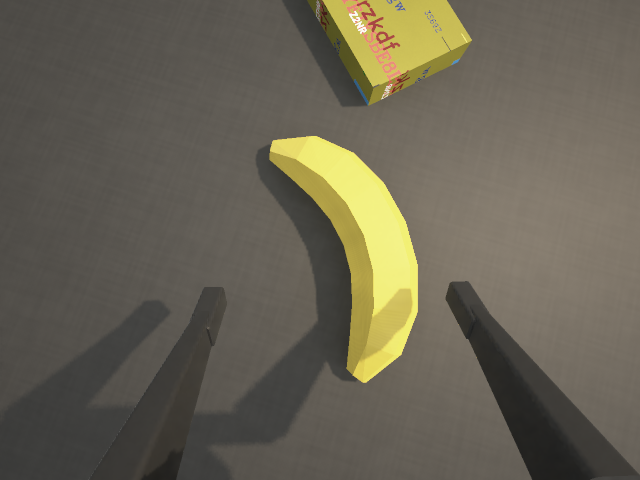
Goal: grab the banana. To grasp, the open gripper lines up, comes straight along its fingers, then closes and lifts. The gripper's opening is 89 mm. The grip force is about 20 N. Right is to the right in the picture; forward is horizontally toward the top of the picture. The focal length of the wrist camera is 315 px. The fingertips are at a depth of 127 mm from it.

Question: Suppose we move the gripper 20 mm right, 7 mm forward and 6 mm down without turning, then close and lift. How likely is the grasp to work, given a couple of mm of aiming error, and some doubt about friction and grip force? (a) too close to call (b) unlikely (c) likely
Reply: b

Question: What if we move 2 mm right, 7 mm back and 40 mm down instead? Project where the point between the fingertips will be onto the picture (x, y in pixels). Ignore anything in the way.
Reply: [336, 304]

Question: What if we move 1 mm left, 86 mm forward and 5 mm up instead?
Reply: [335, 86]

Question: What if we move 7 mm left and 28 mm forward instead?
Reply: [320, 225]

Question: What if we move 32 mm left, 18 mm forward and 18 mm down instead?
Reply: [264, 251]

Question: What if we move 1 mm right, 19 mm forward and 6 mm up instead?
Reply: [340, 243]

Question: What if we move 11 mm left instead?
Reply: [309, 292]

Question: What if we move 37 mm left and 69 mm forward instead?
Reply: [249, 128]
